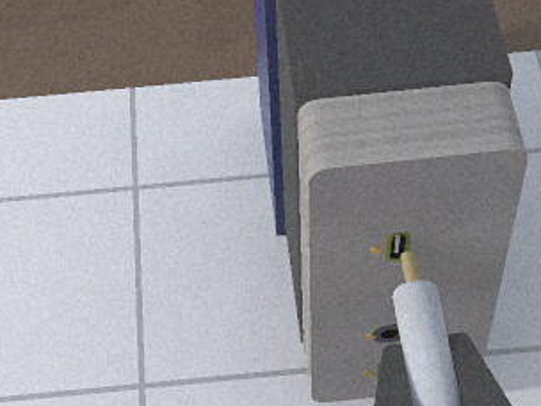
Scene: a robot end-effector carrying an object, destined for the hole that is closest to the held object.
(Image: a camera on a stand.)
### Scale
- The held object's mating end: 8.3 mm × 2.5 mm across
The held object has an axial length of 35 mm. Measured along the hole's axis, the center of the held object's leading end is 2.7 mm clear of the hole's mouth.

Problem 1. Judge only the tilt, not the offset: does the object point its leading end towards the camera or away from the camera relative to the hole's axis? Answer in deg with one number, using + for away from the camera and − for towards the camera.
0.0

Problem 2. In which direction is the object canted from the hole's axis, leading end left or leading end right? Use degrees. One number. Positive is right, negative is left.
0.0

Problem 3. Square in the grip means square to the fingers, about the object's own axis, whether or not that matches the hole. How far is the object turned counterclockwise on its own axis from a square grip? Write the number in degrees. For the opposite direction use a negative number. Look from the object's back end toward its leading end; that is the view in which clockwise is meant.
+2.0

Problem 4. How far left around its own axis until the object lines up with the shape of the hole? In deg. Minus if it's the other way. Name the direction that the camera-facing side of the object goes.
-10.0

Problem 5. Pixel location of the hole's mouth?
(397, 247)

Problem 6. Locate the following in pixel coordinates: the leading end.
(408, 261)

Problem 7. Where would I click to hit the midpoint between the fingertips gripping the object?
(425, 343)

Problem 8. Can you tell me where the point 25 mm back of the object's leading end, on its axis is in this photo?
(433, 383)

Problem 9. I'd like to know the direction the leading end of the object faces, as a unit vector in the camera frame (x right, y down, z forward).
[-0.10, -0.79, 0.61]

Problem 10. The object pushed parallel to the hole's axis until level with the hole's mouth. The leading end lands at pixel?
(406, 249)
